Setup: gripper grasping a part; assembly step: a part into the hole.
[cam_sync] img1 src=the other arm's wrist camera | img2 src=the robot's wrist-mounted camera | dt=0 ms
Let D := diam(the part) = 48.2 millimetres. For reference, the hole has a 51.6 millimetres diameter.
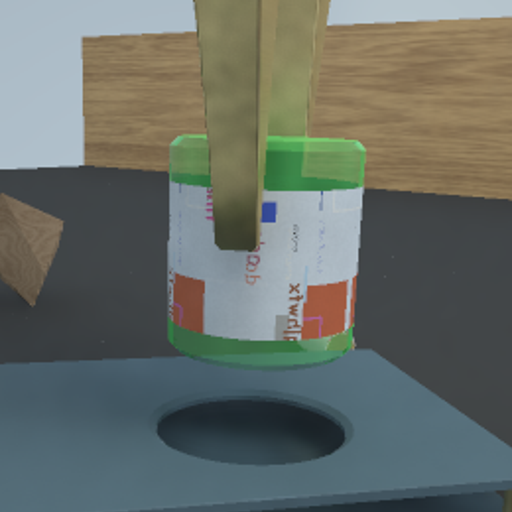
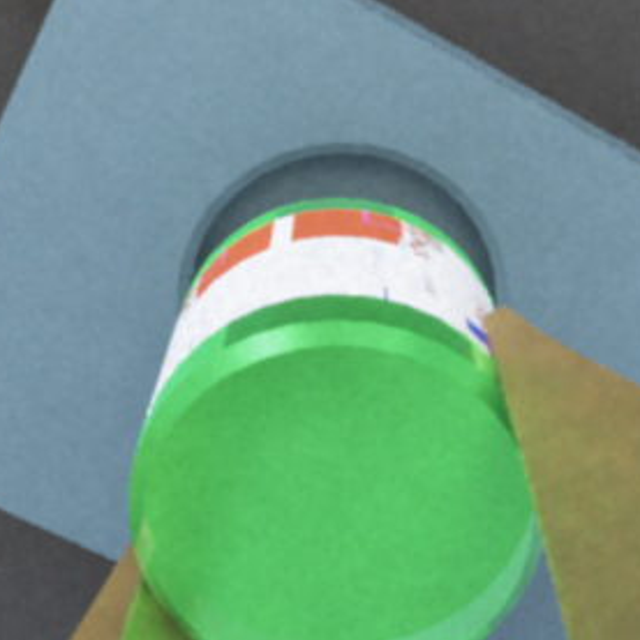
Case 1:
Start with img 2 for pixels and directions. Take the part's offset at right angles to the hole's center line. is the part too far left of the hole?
yes
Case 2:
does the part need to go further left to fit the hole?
no
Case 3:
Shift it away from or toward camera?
Away
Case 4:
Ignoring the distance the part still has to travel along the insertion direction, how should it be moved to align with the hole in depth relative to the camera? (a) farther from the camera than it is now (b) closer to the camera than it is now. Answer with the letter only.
a
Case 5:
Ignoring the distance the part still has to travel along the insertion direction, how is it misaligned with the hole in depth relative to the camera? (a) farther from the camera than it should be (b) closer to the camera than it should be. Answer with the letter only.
b
